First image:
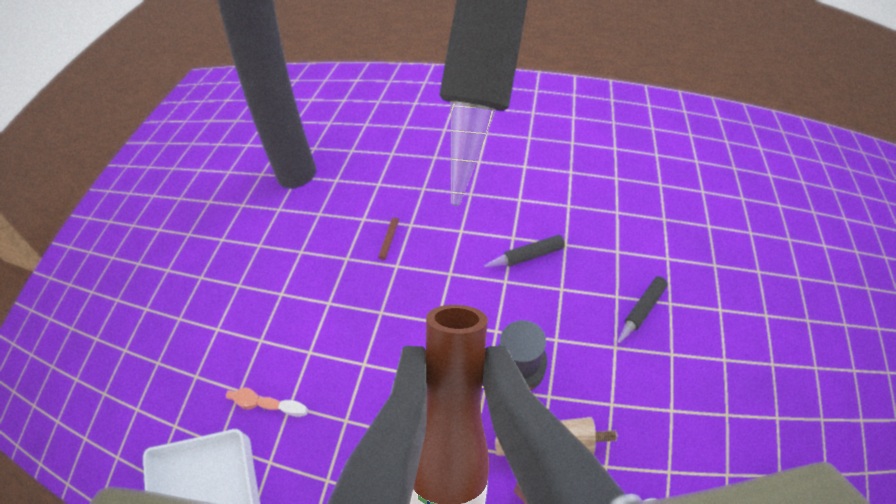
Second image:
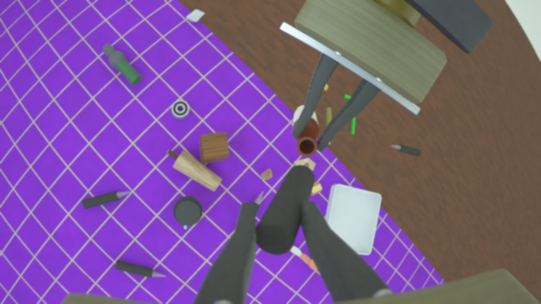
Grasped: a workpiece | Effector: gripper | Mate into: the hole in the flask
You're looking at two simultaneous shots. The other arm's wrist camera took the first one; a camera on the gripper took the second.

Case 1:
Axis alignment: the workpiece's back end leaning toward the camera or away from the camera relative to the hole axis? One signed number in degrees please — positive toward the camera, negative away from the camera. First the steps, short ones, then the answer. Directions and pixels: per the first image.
If it were straight, the workpiece would be seen about 76° from end-on
It's seen about 81° from end-on
Its back end leans 81 - 76 = 5° away from the camera, so its tip points toward the camera
Answer: -5

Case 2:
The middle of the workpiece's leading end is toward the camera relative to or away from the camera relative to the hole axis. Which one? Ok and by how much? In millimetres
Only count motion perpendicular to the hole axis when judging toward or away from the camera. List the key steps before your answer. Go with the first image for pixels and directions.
The first image: tip at (455, 204), hole at (456, 318)
The second image: tip at (307, 163), hole at (306, 146)
Let g be the gap along the axis, d the offset away from the first image's camera, and s the offset to the right in the first image
s ≈ -1.6 mm
In the first image it looks 26.8 mm out along the axis: 0.88 g + 0.47 d = 26.8
In the second image it looks -0.4 mm across the axis (right is positive): -0.64 d - 0.77 s = -0.4
Solving: g = 29.1 mm, d = 2.6 mm
Answer: Away, 2.6 mm

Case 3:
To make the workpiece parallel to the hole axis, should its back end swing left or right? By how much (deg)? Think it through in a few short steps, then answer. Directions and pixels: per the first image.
Tip at (455, 204)
30 mm back along its center line: (477, 80)
If it were straight, that would be at (460, 77)
The difference has a component of 17.2 px right
At about 4.36 px/mm, that's 17.2 / 4.36 = 3.9 mm
Its back end leans asin(3.9 / 30) = 7° that way, so its tip points left
Answer: Left, 7°
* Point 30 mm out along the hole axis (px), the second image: (307, 160)
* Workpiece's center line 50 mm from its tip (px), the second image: (292, 197)
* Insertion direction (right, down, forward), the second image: [0.10, -0.30, 0.95]
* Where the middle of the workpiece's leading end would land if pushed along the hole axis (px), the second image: (306, 150)
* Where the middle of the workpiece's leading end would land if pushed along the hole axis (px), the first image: (450, 313)
